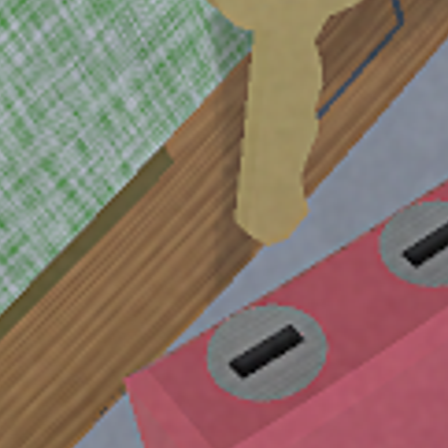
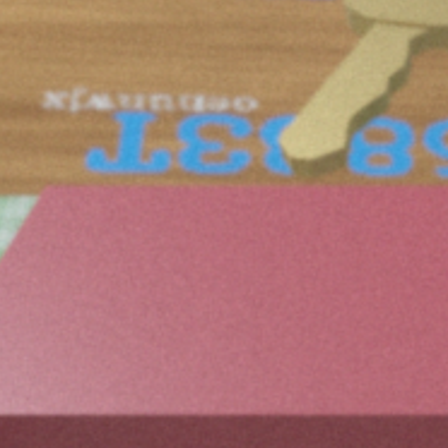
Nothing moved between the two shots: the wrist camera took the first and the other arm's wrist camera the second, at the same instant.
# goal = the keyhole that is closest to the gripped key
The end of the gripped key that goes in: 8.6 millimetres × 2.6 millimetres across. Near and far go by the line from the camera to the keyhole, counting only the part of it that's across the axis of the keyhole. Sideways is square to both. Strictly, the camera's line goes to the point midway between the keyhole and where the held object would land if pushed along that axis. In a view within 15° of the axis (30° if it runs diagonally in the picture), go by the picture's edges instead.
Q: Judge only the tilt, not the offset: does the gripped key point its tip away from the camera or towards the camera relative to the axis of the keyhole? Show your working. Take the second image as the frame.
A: Tip at (302, 167)
30 mm back along its center line: (411, 32)
If it were straight, that would be at (359, 32)
The difference has a component of 23.5 px towards the camera
At about 6.62 px/mm, that's 23.5 / 6.62 = 3.5 mm
Its rear end leans asin(3.5 / 30) = 7° that way, so its tip points away from the camera
Final answer: Away

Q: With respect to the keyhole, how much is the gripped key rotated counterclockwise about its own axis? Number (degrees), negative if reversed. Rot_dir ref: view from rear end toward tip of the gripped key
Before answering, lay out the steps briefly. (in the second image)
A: Across its tip, its midline runs from (291, 166) to (313, 168)
Matched to the keyhole, that would run from (291, 165) to (313, 169)
So it's rolled about 2° clockwise
Final answer: -2

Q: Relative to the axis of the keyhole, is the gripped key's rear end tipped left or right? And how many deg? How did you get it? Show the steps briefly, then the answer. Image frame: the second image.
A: Tip at (302, 167)
30 mm back along its center line: (411, 32)
If it were straight, that would be at (359, 32)
The difference has a component of 47.7 px right
At about 8.13 px/mm, that's 47.7 / 8.13 = 5.9 mm
Its rear end leans asin(5.9 / 30) = 11° that way, so its tip points left
Final answer: 11 degrees right

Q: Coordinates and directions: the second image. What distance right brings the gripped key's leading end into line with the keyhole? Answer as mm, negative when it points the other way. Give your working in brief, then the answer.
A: Tip at (302, 167), keyhole at (227, 261)
Gap along the axis ≈ 18.1 mm
Pushed straight in, it lands at (260, 266)
Its miss has a component of 32.9 px right
Scale that way ≈ 9.94 px/mm
Offset = 32.9 / 9.94 = 3.3 mm
Final answer: -3.3
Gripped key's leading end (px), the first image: (271, 235)
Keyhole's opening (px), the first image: (266, 351)
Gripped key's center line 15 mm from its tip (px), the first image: (284, 128)
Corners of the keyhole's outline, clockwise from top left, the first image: (226, 363), (290, 324), (306, 340), (242, 380)
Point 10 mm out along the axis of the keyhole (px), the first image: (258, 300)
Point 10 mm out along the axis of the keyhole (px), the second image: (252, 204)
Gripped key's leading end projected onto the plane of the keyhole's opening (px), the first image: (285, 334)

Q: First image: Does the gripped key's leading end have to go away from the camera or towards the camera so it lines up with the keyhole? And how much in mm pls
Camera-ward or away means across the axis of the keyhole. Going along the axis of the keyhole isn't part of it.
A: 2.2 mm towards
